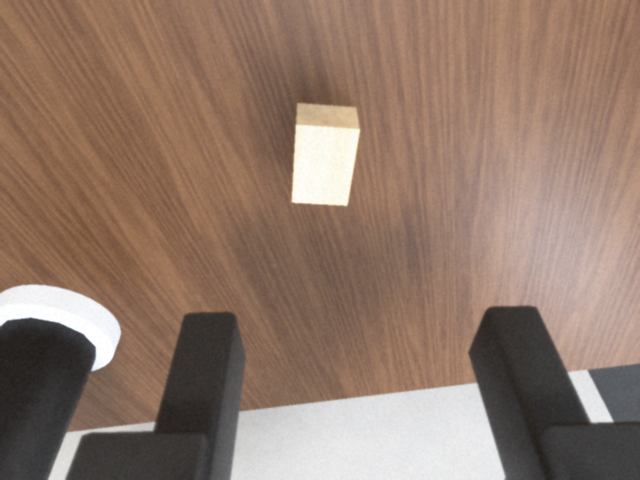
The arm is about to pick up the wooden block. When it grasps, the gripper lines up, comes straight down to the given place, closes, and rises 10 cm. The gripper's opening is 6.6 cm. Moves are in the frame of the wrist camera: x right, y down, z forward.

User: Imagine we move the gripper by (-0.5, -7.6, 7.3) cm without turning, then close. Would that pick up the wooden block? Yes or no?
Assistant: No

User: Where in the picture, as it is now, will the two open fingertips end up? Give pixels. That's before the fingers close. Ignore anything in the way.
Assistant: (260, 131) and (406, 128)
